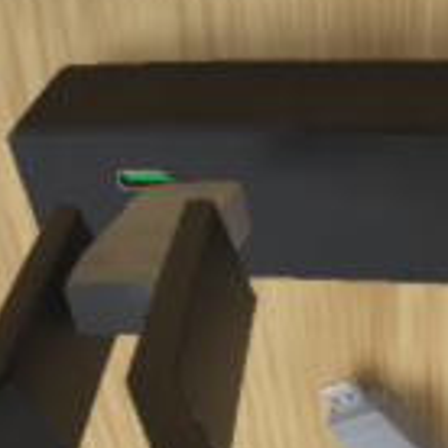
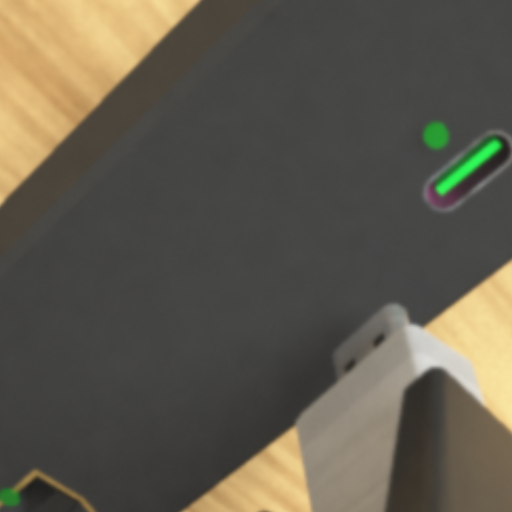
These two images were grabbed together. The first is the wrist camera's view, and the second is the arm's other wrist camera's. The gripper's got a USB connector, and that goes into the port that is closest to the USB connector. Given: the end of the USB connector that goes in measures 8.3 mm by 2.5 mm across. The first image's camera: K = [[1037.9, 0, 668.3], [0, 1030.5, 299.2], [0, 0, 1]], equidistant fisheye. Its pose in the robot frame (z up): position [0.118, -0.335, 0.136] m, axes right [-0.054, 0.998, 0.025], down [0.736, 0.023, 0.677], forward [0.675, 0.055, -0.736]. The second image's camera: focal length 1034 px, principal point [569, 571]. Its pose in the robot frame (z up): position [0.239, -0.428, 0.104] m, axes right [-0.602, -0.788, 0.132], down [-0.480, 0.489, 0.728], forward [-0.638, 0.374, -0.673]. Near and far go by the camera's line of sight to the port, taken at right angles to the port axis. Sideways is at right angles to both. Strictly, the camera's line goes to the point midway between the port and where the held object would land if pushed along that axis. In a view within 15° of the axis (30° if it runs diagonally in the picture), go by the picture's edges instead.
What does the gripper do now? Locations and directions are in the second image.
Tilt the USB connector's back end 9° to the left and 9° nearer to the camera, pivoting on its tip. Twist it 4° clockwise, as seen from its back end. Move the USB connector 9.5 mm to the right and 11.9 mm nearer to the camera. Then push it straight in.
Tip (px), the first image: [217, 187]
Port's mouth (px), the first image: [143, 180]
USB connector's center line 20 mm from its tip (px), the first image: [161, 253]
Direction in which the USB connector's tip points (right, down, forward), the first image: [-0.02, -0.50, 0.87]
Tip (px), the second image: [368, 333]
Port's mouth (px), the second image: [468, 171]
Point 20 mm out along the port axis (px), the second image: [487, 302]
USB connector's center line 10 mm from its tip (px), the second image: [389, 416]
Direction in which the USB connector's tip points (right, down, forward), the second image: [-0.27, -0.81, 0.52]
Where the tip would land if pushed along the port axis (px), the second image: [368, 297]
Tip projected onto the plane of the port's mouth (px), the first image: [229, 163]

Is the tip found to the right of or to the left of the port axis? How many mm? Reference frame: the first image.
Right, 10.1 mm

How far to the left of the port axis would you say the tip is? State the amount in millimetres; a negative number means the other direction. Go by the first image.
-10.1
